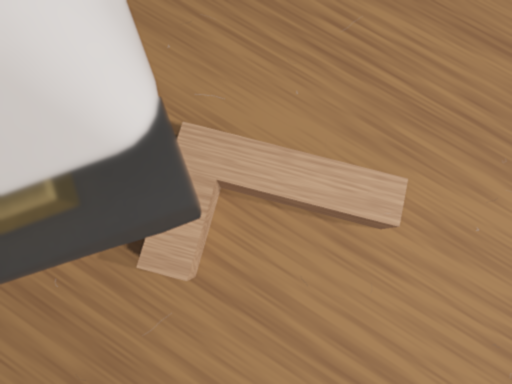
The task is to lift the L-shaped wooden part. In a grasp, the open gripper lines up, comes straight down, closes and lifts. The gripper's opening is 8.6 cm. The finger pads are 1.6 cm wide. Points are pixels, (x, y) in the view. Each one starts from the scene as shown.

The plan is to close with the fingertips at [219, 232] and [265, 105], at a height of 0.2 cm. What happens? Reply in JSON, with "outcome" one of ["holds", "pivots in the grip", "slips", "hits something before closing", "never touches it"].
{"outcome": "hits something before closing"}

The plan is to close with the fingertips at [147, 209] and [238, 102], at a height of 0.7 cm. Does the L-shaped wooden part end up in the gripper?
No

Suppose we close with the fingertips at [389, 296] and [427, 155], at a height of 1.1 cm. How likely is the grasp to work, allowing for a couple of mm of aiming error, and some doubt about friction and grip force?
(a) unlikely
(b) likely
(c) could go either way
a

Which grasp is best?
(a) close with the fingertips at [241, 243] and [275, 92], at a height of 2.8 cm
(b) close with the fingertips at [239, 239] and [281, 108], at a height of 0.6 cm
(b)

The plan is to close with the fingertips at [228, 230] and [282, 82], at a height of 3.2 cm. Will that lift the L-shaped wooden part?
No
